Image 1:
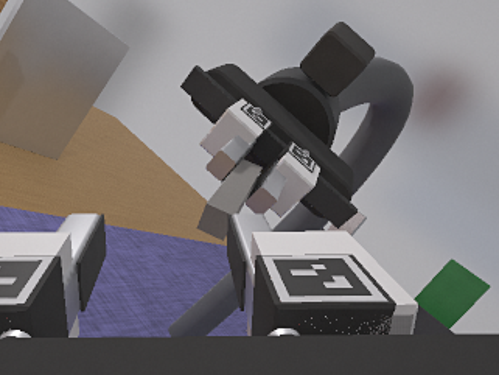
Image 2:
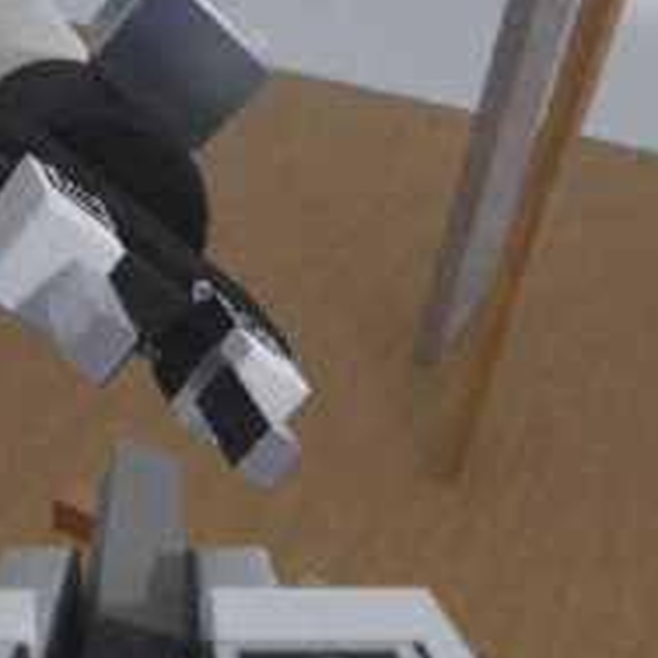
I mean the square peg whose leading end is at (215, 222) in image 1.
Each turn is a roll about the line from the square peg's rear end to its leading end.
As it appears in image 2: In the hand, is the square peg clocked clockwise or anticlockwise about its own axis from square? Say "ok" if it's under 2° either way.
Clockwise
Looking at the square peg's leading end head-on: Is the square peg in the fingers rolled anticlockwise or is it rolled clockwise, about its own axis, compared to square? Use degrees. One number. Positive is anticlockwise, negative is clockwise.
+19.3
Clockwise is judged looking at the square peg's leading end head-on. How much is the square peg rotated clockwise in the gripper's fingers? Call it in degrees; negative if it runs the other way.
-19.3
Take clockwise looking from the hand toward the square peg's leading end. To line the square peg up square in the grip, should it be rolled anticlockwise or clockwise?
Anticlockwise
